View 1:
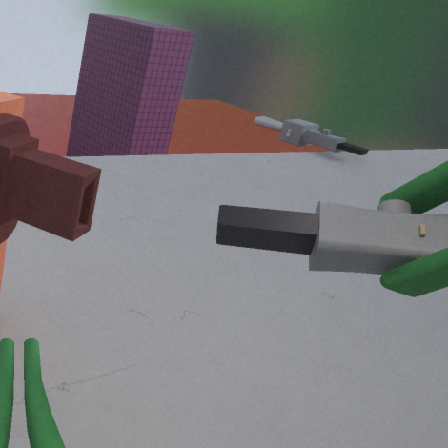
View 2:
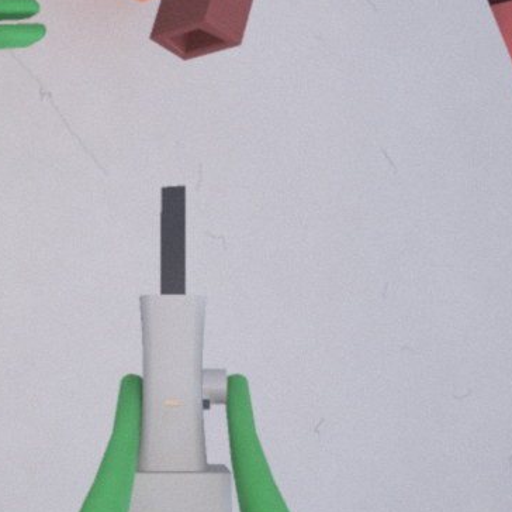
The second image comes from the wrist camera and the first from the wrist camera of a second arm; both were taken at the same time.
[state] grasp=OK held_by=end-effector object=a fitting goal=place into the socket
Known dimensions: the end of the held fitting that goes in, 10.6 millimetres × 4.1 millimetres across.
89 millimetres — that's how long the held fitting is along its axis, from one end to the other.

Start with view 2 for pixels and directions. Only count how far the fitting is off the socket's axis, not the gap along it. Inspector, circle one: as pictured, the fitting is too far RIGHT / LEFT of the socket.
Right
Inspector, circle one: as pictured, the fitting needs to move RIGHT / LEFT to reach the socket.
Left
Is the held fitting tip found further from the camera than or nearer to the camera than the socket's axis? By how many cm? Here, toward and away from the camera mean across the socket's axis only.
nearer, 0.30 cm
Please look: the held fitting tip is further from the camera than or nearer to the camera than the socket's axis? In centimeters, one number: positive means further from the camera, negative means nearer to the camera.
-0.30
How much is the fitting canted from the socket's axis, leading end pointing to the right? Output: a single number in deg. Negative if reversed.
-15
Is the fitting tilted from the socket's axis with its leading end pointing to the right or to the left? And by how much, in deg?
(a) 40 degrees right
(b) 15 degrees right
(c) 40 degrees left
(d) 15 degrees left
d
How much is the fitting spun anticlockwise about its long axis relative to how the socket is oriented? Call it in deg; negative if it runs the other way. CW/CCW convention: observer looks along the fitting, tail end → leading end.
40
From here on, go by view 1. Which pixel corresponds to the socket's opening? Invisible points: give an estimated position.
(87, 205)
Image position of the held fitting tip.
(217, 226)
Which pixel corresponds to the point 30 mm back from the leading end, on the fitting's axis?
(384, 243)
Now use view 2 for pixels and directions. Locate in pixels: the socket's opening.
(193, 41)
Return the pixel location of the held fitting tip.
(173, 193)
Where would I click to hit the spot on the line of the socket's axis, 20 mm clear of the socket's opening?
(165, 141)
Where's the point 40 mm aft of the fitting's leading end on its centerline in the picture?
(172, 439)
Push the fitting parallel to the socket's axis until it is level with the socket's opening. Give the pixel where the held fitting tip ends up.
(216, 40)
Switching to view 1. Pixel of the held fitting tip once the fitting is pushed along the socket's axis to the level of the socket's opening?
(93, 185)
